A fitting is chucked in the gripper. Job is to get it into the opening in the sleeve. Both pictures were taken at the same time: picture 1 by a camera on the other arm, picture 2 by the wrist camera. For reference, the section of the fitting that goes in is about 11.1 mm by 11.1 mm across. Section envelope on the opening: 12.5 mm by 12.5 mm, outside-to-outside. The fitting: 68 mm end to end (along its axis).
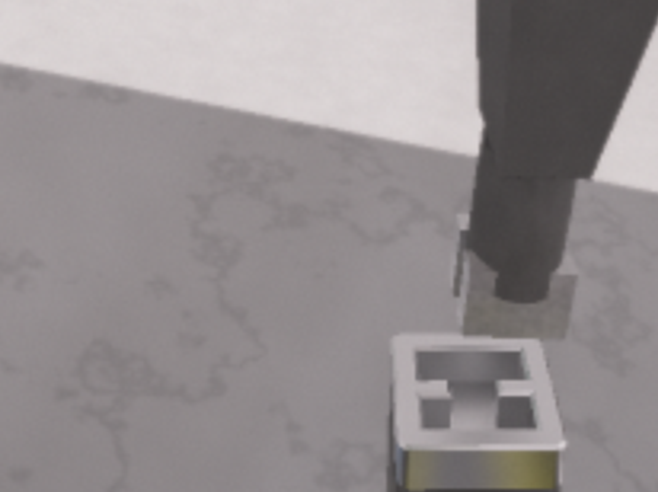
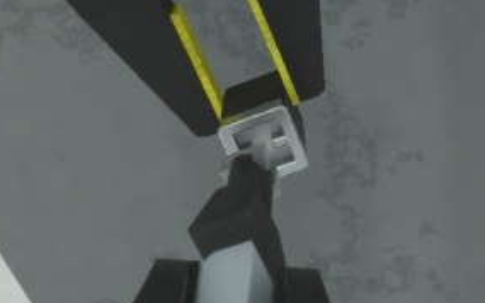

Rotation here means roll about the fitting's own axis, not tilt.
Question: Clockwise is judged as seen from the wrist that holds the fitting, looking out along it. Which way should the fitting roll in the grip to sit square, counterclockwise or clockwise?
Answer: Clockwise
